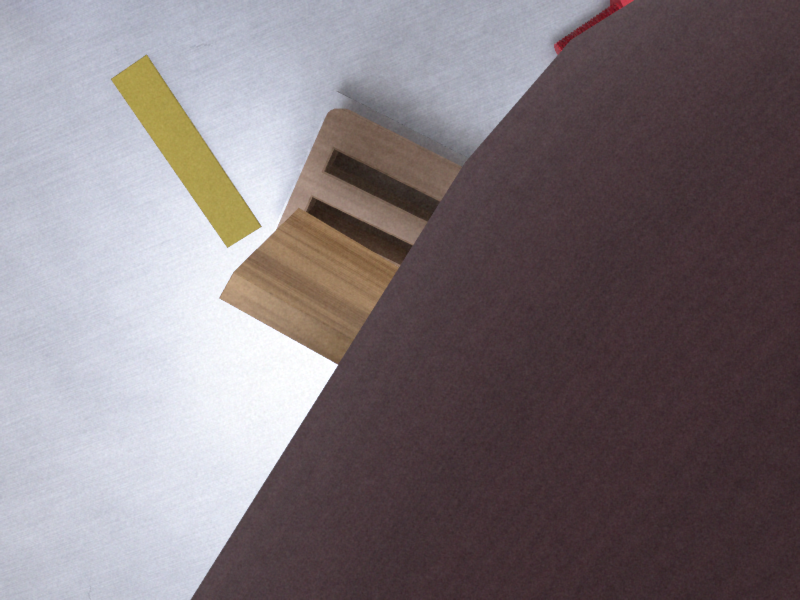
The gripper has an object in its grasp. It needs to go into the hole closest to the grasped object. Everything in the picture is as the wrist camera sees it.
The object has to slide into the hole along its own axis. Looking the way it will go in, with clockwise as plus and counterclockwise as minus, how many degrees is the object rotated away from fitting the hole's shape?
+5°
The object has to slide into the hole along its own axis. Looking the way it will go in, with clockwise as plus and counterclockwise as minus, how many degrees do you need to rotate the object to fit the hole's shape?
-5°
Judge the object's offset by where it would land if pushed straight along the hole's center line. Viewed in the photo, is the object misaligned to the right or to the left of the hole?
Left
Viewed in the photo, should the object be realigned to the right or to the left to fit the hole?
Right
